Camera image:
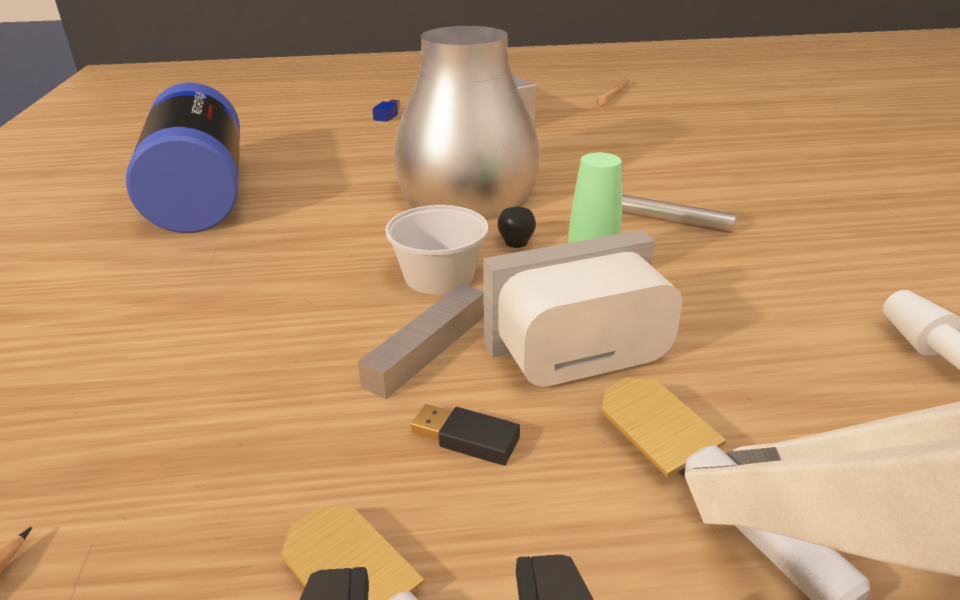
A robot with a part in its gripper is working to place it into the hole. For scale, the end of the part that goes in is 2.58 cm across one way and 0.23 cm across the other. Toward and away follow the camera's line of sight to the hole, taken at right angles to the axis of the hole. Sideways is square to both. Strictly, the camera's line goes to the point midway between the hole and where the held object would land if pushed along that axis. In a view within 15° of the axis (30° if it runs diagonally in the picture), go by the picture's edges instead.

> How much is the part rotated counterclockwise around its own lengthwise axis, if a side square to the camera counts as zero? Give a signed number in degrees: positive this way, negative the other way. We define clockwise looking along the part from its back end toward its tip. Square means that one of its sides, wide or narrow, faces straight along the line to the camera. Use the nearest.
-33
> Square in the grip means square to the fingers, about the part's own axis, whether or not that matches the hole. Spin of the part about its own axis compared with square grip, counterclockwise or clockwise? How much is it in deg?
Counterclockwise, 6 degrees
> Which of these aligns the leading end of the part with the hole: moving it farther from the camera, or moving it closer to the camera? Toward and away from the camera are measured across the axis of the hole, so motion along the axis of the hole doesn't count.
Closer
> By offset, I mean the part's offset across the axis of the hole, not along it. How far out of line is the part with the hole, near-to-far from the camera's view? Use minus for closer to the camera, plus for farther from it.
+5.2 mm
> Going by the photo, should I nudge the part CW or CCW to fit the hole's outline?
Nudge it 6° CW.
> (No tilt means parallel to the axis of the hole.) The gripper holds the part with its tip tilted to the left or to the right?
The tip is tilted to the left.
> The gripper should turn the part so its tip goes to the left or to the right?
So the tip goes to the right.
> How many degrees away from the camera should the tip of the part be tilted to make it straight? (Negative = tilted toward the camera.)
7°
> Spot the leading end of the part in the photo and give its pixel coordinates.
(616, 383)
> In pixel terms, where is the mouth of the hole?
(585, 360)
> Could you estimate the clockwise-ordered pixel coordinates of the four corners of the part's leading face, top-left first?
(606, 387), (626, 377), (626, 379), (606, 389)
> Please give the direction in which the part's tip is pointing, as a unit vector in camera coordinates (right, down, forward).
[-0.47, -0.49, 0.73]
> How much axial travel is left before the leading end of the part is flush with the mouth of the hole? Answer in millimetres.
14.4 mm
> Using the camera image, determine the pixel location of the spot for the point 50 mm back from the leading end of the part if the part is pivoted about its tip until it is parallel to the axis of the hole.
(690, 476)
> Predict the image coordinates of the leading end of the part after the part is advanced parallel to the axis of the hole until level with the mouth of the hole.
(598, 361)
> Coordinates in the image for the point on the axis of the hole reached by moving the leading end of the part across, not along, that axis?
(602, 382)
